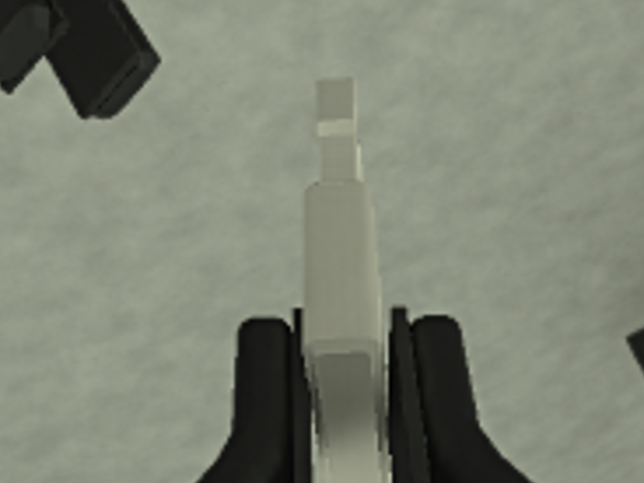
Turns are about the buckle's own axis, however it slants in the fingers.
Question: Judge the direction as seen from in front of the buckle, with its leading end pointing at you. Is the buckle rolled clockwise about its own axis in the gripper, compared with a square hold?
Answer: yes
